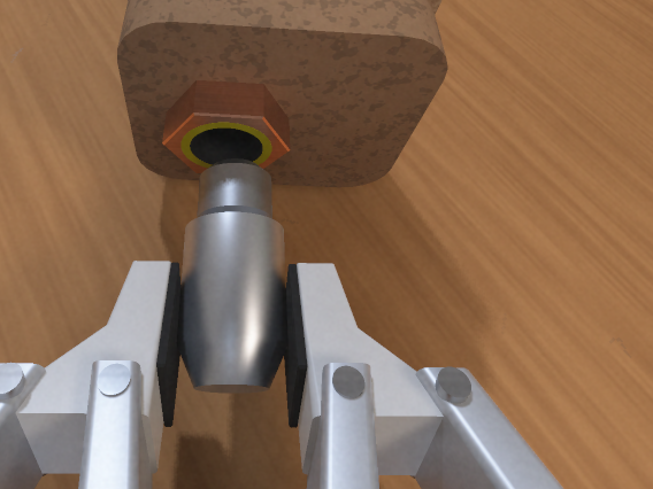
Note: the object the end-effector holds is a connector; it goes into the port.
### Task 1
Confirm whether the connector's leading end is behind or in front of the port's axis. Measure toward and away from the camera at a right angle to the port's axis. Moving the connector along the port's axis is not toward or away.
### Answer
Behind

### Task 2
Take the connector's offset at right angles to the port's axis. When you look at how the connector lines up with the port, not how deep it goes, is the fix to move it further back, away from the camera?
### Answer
No

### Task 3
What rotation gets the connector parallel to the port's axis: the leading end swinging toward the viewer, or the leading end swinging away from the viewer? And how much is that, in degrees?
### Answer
1 degree away

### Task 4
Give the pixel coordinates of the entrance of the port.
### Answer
[226, 148]

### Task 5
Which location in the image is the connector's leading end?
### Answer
[235, 170]

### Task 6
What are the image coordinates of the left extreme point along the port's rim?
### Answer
[189, 146]

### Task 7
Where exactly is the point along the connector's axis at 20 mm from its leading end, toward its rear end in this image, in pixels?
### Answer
[234, 260]

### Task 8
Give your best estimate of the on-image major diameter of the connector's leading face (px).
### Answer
50

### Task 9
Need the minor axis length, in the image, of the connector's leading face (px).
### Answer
23

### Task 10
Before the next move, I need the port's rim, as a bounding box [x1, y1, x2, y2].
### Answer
[190, 127, 262, 166]

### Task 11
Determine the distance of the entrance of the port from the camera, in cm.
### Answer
11.1 cm

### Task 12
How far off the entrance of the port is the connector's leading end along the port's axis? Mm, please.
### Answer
3 mm

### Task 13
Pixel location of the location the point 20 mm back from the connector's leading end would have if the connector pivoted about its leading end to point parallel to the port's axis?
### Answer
[232, 259]

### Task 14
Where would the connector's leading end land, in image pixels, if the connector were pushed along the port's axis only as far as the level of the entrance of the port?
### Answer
[236, 157]
